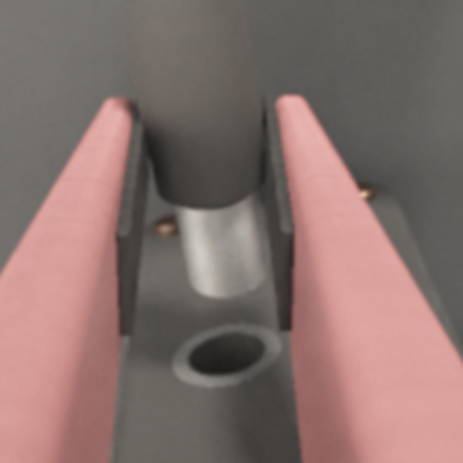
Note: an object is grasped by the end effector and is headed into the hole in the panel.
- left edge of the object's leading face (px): (204, 286)
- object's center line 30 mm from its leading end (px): (188, 44)
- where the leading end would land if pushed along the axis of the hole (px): (247, 369)
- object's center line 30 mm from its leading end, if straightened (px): (186, 31)
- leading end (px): (231, 281)
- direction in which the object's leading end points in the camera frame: [0.12, 0.91, 0.40]
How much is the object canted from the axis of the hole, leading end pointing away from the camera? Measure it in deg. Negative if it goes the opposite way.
8.5
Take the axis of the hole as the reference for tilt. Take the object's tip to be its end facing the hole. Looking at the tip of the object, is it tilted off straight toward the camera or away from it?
Away
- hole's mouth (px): (226, 353)
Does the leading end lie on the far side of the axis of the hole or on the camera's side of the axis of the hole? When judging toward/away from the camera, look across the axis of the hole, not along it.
camera's side
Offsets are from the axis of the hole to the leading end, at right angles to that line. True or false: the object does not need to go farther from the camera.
False
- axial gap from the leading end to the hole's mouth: 12 mm
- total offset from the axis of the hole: 5 mm
